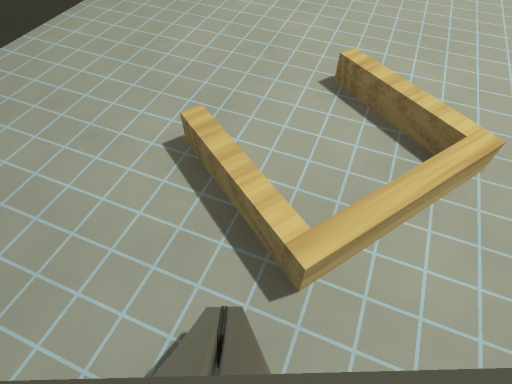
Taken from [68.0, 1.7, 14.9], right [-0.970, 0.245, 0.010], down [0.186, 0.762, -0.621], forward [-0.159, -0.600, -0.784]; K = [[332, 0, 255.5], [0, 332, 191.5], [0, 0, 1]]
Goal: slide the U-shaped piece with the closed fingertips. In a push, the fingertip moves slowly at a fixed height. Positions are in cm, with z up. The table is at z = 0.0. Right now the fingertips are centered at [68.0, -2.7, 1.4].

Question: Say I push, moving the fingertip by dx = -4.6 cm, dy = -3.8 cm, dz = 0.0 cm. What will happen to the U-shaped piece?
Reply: It slides along with almost no turn.

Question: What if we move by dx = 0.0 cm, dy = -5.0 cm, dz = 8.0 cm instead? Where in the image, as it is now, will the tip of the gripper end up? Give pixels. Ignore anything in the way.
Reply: [175, 66]

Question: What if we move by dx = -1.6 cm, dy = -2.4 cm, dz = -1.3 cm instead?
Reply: [250, 271]
